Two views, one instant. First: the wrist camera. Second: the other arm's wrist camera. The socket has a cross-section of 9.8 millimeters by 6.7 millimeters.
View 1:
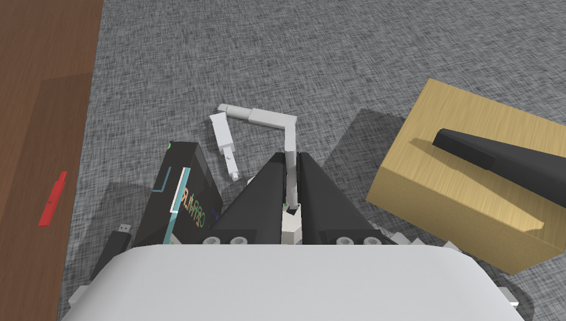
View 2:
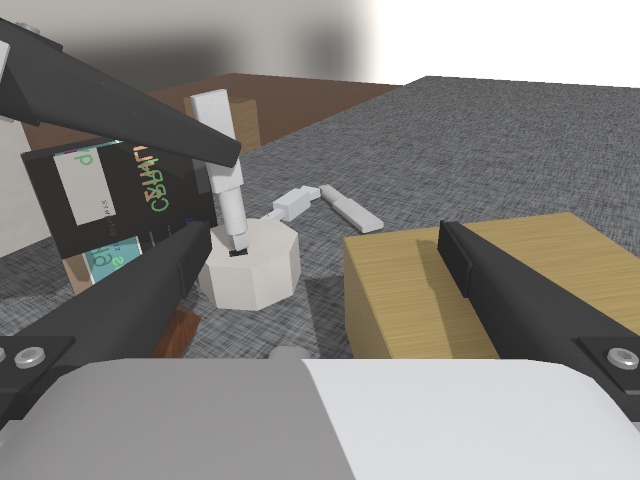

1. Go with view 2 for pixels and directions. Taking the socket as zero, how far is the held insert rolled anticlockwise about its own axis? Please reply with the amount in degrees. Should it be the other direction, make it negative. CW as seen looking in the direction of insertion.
27
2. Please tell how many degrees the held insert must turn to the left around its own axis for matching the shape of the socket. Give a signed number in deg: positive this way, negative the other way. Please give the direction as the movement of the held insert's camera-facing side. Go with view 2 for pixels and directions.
27
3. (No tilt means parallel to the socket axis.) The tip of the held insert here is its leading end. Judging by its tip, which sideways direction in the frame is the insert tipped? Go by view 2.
Right
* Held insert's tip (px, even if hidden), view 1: (294, 204)
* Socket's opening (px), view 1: (292, 208)
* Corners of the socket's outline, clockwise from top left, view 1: (291, 201), (299, 204), (293, 215), (285, 211)
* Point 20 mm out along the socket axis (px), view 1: (292, 195)
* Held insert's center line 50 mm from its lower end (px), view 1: (292, 169)
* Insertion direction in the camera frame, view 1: [0.01, 0.56, 0.83]
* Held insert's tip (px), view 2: (240, 247)
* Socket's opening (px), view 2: (238, 252)
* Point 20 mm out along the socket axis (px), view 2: (233, 219)
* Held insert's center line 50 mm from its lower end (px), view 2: (222, 159)
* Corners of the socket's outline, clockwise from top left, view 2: (228, 251), (246, 248), (248, 254), (229, 257)
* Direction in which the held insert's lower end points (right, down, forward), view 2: [0.10, 0.87, 0.49]
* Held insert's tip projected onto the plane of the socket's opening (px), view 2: (241, 252)
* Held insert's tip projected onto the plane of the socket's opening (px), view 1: (294, 206)
